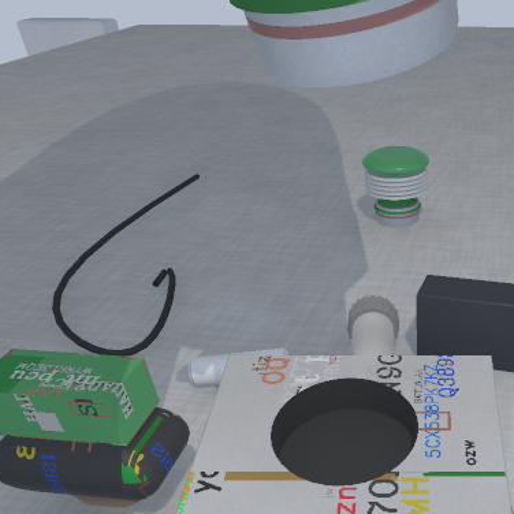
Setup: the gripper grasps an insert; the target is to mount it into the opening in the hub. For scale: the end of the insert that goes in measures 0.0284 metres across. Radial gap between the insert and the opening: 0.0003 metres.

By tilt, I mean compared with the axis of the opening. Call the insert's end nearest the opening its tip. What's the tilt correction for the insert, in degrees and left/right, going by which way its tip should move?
9° left
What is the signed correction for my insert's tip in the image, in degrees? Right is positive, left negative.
-9°
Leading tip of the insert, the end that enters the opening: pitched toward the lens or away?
Away
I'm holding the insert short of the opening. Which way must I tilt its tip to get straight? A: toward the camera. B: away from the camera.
A
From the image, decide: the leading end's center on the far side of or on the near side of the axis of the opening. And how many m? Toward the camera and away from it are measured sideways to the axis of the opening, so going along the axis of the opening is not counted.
0.0149 m to the far side
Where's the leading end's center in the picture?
(360, 46)
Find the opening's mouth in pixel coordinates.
(345, 427)
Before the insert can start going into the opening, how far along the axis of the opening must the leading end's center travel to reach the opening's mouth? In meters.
0.0624 m
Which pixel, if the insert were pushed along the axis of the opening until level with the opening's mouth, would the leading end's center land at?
(379, 374)
